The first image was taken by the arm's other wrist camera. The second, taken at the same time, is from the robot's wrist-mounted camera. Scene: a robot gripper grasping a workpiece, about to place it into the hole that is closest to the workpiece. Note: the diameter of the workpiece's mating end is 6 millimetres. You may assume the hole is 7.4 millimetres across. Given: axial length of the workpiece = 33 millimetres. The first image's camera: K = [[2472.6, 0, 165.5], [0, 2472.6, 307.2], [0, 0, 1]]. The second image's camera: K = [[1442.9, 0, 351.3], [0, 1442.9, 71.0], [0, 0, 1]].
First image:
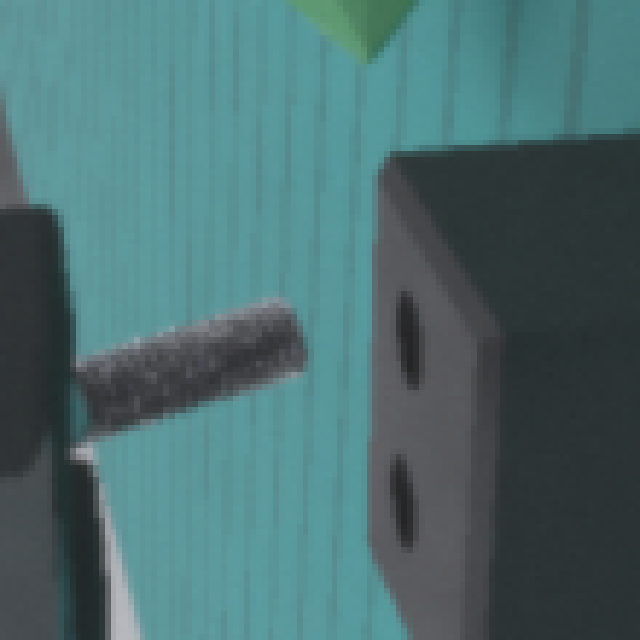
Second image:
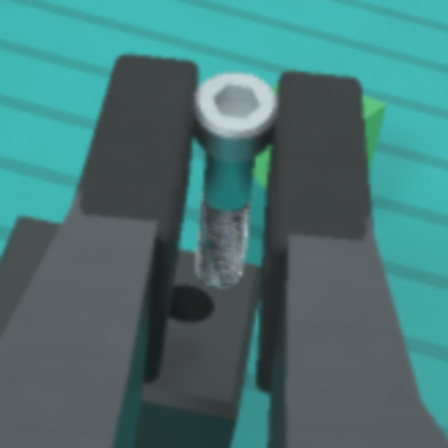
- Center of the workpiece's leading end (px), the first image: (288, 336)
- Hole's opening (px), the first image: (409, 339)
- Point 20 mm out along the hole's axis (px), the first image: (137, 365)
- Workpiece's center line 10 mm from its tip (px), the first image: (160, 376)
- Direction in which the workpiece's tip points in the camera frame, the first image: [0.89, -0.27, 0.36]
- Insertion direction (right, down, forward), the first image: [0.98, -0.09, 0.15]
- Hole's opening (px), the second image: (186, 303)
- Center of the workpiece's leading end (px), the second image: (218, 270)
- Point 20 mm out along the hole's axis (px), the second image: (211, 185)
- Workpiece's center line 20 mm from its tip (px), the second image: (228, 175)
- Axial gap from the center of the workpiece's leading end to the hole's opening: 10 mm
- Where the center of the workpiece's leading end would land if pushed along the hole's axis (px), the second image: (206, 326)
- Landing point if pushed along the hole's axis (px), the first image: (424, 323)

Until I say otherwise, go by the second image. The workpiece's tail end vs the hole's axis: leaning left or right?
Left

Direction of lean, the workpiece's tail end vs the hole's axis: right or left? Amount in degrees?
Left, 4°

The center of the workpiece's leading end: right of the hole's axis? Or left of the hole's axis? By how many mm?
Right, 3 mm

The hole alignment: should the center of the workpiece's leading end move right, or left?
Left

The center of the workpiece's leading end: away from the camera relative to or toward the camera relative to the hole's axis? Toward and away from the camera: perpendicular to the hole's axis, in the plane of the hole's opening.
Toward

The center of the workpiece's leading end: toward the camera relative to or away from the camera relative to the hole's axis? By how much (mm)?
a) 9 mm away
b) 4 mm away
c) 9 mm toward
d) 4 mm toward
d

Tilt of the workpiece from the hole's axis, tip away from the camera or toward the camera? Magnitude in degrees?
Away, 16°
